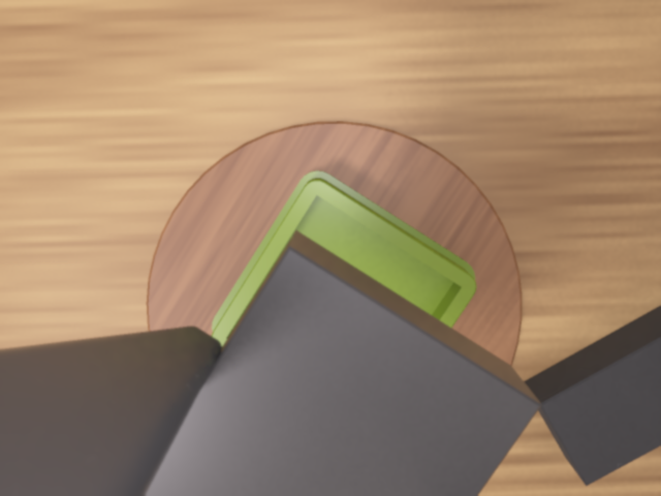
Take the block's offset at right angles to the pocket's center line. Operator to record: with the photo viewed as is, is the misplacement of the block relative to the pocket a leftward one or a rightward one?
Leftward
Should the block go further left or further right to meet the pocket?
right
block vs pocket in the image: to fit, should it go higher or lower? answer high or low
low
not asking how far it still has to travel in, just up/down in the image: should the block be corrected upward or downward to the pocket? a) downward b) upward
a
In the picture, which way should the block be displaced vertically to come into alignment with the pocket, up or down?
Down
